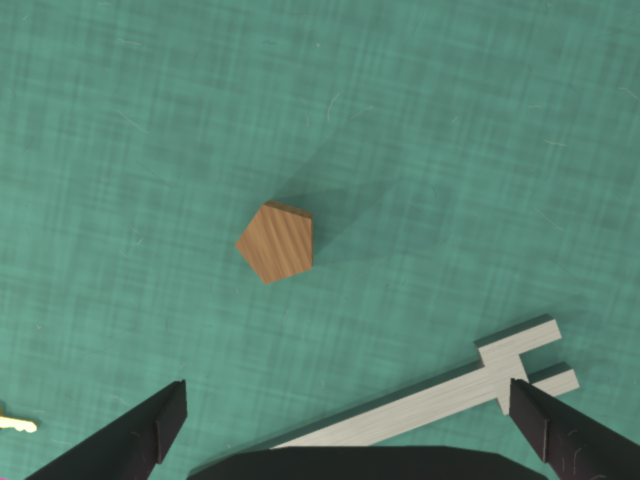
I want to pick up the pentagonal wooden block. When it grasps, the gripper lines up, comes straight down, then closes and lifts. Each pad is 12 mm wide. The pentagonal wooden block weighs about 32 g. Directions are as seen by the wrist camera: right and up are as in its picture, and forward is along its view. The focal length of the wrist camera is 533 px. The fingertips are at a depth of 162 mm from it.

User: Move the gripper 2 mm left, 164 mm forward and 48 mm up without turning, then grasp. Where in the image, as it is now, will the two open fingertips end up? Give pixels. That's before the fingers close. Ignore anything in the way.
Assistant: (250, 239) and (410, 238)

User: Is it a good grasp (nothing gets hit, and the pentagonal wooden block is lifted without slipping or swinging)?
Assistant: No.

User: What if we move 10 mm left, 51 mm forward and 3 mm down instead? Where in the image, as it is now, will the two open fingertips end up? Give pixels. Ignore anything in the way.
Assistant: (193, 368) and (439, 367)

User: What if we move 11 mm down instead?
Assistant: (187, 434) and (510, 432)

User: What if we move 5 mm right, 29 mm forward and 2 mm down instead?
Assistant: (219, 380) and (493, 379)

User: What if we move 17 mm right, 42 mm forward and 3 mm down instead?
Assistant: (259, 373) and (516, 371)

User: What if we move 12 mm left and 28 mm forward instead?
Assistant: (173, 374) and (448, 373)

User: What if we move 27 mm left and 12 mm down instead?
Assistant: (97, 436) and (419, 435)

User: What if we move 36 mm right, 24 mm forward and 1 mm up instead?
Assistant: (306, 374) and (588, 372)
